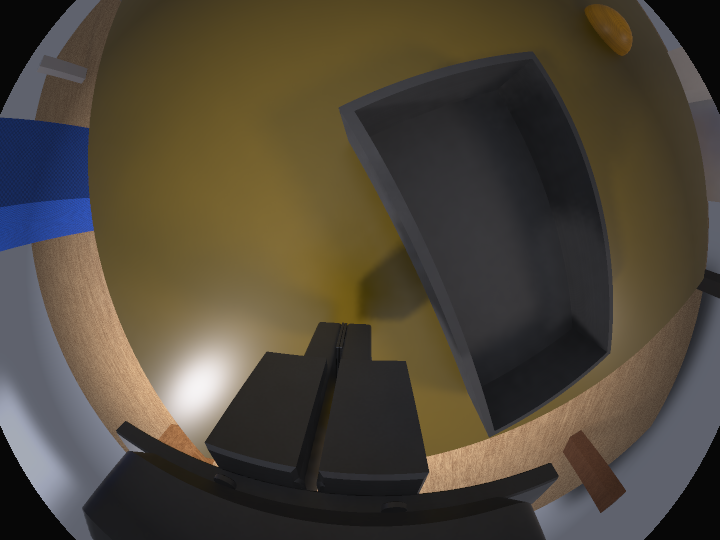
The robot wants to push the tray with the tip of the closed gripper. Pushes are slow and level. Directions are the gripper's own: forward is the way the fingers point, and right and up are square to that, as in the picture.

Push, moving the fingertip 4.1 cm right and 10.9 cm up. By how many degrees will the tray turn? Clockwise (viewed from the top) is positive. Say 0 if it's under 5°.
29

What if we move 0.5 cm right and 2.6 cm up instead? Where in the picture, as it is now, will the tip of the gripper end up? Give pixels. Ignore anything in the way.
(355, 292)
